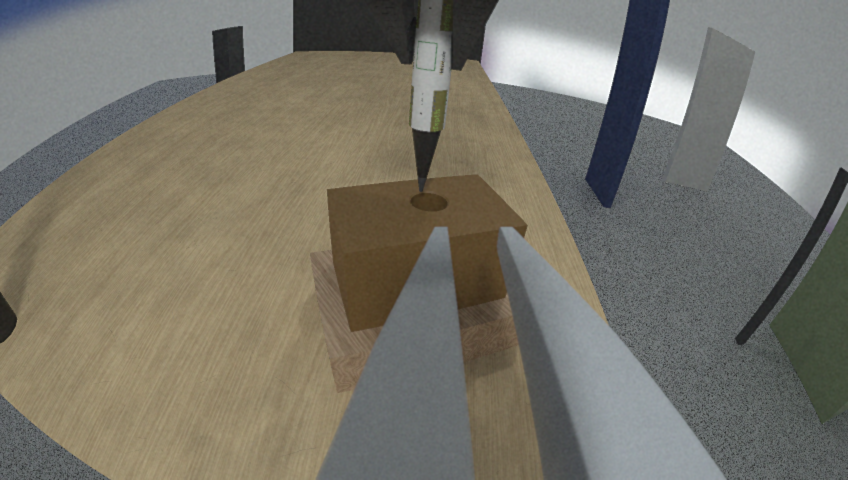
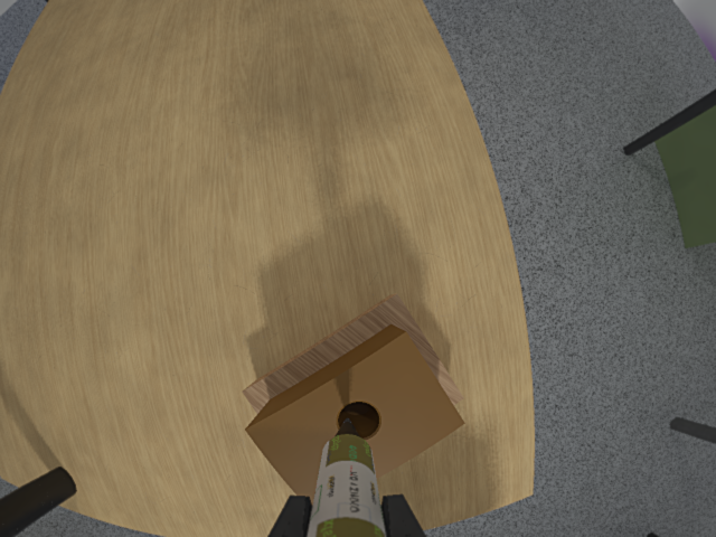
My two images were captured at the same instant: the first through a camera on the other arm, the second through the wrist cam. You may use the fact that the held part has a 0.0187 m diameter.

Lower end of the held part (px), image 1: (420, 191)
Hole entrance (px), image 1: (429, 200)
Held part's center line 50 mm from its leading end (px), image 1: (428, 105)
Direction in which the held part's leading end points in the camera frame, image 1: [-0.08, 0.80, 0.59]
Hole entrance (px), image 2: (358, 421)
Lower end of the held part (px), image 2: (347, 419)
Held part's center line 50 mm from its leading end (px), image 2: (347, 469)
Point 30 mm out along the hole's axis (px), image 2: (361, 446)
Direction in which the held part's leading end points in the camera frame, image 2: [-0.01, 0.10, 0.99]
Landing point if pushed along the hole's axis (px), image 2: (347, 417)
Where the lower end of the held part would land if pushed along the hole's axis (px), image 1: (420, 196)

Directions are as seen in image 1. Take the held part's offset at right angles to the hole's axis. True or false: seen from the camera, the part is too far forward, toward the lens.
False

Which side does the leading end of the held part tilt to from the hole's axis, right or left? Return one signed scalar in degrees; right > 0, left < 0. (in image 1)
0

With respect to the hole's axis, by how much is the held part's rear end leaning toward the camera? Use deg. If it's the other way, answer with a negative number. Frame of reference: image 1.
0

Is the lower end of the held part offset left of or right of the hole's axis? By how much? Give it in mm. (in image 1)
Left, 5 mm

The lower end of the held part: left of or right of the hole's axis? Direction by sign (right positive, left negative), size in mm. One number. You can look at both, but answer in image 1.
-5

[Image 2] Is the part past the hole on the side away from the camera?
No

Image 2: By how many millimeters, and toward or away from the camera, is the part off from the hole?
2 mm toward the camera.
